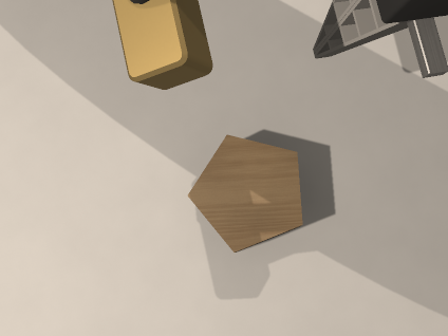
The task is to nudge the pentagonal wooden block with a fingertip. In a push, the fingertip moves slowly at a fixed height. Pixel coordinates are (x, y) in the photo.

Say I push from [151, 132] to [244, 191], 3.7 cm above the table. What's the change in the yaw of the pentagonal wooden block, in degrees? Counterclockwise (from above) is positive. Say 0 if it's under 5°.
0
